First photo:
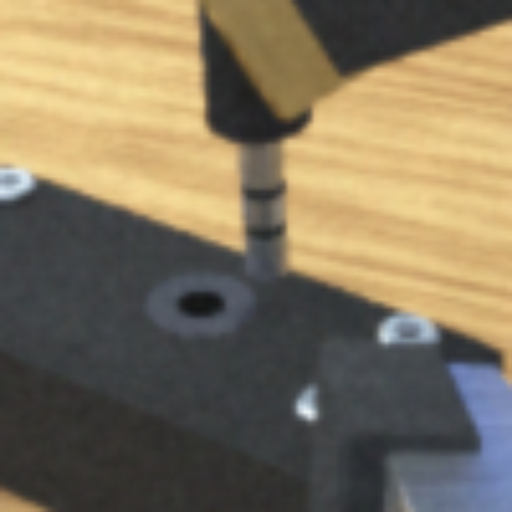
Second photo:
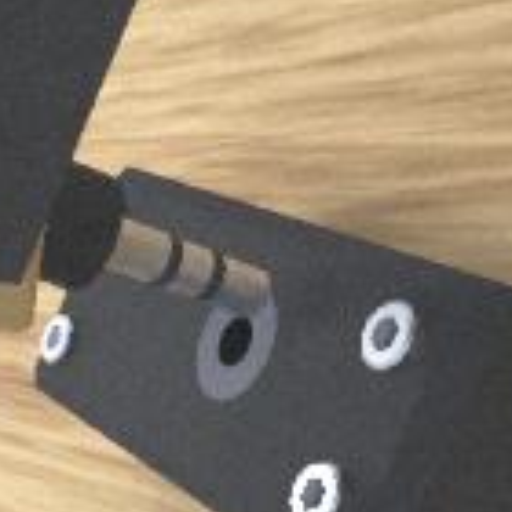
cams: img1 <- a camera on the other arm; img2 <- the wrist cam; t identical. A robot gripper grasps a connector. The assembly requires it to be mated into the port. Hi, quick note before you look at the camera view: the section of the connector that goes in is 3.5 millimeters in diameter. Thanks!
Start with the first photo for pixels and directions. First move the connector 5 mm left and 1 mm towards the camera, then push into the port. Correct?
Not yet. Swing the connector's back end 2° right, pivoting on its leading end. Then make that move, and slide it straight in.
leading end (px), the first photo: (267, 272)
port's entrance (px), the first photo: (201, 304)
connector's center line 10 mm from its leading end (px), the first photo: (261, 163)
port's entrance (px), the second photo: (235, 341)
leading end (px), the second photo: (258, 296)
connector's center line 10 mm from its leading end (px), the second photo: (140, 251)
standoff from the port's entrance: 2 mm
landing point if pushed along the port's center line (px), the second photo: (285, 306)
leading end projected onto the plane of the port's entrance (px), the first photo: (267, 298)

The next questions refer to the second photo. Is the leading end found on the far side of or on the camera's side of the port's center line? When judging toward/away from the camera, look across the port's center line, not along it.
camera's side
